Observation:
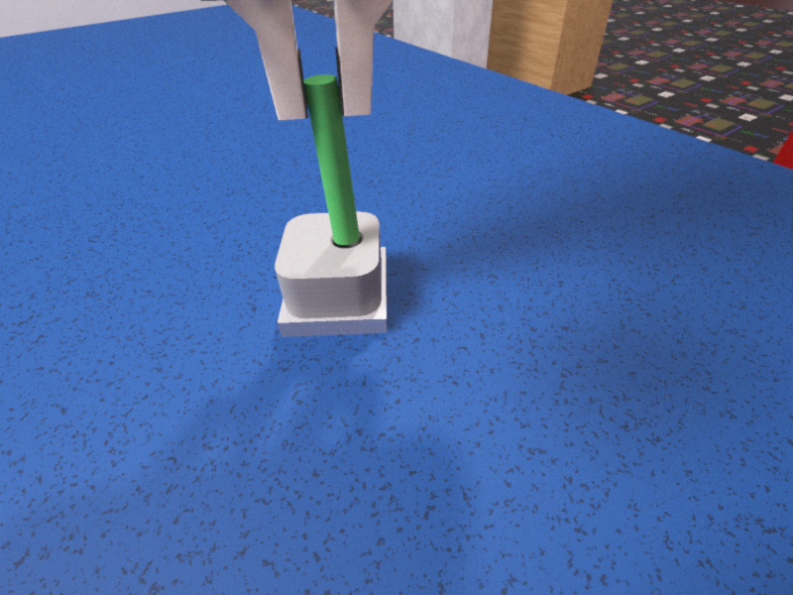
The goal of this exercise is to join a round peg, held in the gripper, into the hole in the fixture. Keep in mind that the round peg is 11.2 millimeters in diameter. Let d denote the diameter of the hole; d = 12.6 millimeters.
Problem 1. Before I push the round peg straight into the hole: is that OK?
Not yet. Shift the round peg 1.6 mm away from the viewer. Then slide it straight in.
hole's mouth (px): (346, 238)
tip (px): (346, 237)
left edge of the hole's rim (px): (332, 240)
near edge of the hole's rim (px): (348, 247)
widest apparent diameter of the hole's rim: 29 px
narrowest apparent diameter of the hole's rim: 17 px
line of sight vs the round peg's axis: 57°
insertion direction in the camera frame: [0.03, 0.73, 0.68]
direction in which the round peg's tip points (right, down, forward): [0.06, 0.74, 0.67]
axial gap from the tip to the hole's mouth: 1.6 mm
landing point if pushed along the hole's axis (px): (347, 240)
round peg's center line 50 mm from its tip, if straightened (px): (330, 118)
